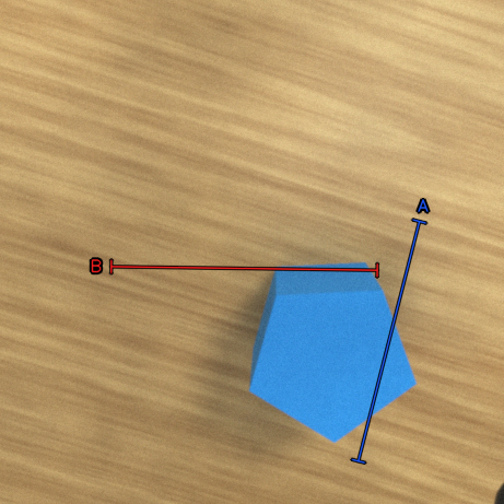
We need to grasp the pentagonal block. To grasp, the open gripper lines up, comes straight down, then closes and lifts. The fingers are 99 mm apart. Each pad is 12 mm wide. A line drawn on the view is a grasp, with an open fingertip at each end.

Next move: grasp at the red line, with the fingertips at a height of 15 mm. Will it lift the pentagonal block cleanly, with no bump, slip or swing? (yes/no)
no
